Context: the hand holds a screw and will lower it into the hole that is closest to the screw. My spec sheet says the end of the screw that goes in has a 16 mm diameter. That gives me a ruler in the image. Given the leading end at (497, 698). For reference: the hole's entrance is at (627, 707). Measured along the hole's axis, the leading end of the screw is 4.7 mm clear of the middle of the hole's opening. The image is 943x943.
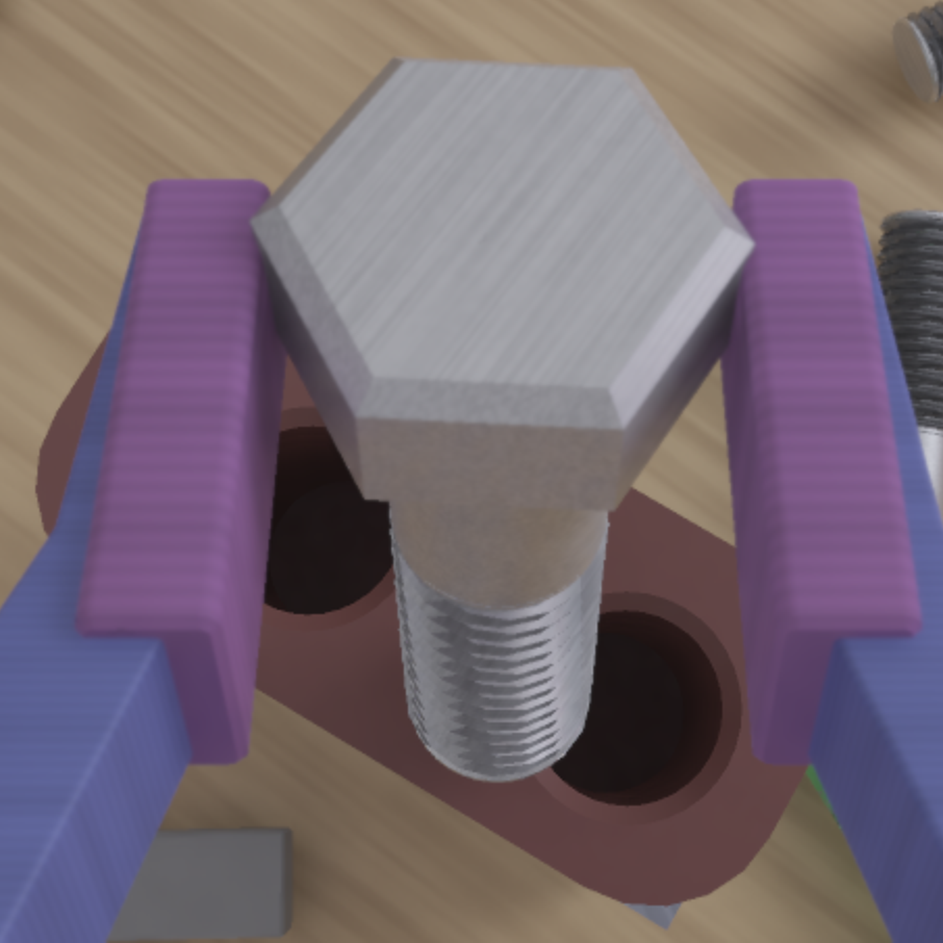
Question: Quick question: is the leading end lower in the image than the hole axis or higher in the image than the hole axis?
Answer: Higher
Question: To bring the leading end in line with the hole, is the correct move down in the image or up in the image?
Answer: Down
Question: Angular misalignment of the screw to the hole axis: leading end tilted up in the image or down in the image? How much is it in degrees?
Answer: Down, 20.6°
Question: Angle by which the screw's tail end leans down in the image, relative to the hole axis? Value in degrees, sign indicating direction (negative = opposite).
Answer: -20.6
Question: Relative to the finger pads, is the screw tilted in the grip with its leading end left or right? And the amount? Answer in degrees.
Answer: Left, 0.7°
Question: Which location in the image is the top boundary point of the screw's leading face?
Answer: (497, 621)
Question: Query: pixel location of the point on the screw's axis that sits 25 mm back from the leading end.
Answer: (498, 576)
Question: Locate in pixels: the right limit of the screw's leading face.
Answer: (581, 698)
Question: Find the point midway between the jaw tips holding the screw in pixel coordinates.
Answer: (502, 258)
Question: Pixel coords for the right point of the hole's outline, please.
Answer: (724, 707)
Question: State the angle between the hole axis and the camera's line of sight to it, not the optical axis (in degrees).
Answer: 3.3°
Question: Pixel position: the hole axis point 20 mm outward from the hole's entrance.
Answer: (641, 703)
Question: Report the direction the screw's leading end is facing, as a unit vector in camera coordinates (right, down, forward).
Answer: [-0.01, 0.53, 0.84]
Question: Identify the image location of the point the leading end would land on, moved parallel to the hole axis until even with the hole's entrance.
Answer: (498, 699)
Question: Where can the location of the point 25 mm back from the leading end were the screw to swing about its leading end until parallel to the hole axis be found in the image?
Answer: (495, 693)
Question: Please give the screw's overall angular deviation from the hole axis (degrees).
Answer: 20.6°
